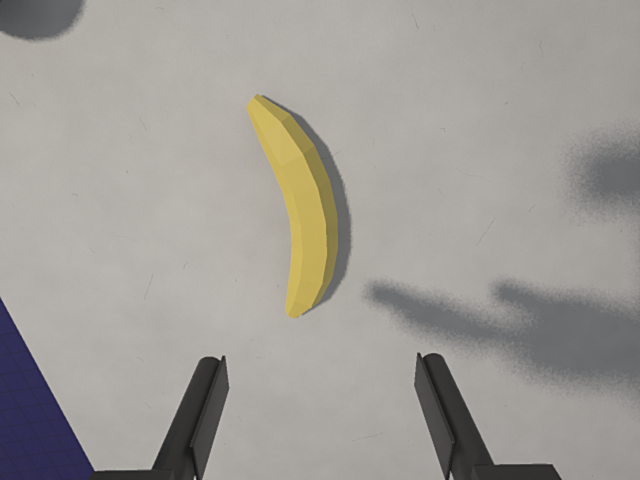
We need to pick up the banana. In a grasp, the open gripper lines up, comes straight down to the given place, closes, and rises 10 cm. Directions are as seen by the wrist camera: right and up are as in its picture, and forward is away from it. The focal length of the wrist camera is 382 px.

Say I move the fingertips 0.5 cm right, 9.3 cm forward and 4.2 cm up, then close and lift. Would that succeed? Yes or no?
Yes

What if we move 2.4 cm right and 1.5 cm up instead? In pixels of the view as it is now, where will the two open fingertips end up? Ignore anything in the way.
(294, 331) and (482, 328)

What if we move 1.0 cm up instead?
(227, 343) and (415, 340)

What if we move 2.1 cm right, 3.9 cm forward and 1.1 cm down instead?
(293, 367) and (440, 364)

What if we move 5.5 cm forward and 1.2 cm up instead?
(253, 310) and (388, 308)

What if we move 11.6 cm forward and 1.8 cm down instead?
(269, 338) and (371, 337)

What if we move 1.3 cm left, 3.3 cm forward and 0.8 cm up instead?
(216, 329) and (368, 327)

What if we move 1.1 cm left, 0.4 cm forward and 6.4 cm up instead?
(199, 196) and (382, 194)

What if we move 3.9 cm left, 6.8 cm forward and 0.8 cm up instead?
(184, 313) and (311, 311)
